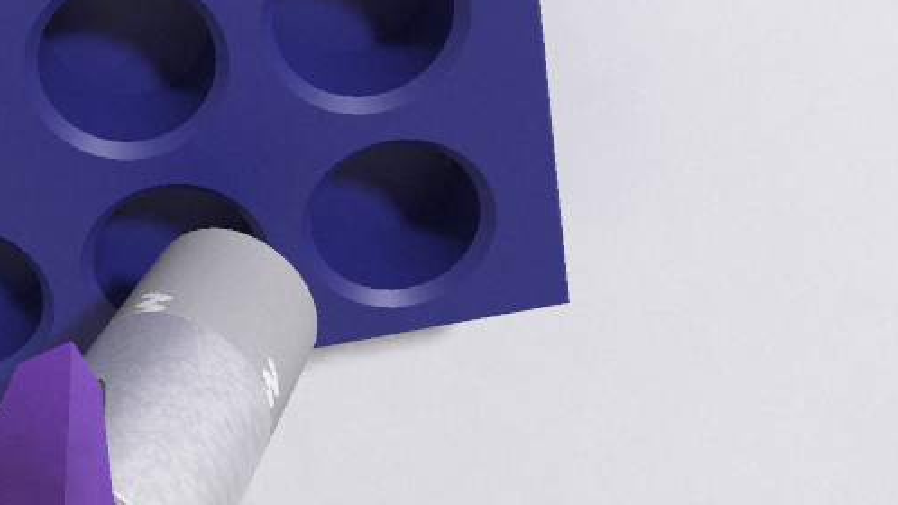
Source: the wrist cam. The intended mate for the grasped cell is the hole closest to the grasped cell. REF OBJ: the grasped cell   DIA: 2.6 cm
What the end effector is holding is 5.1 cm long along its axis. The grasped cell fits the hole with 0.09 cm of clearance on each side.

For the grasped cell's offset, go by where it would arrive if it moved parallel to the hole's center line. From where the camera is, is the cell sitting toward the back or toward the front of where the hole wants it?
front

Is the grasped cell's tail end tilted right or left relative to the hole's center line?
left

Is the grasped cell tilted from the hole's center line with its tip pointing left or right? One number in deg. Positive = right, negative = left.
24.9
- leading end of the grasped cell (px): (233, 304)
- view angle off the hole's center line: 35.1°
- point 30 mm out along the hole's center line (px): (183, 395)
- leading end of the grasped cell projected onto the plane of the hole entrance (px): (225, 240)
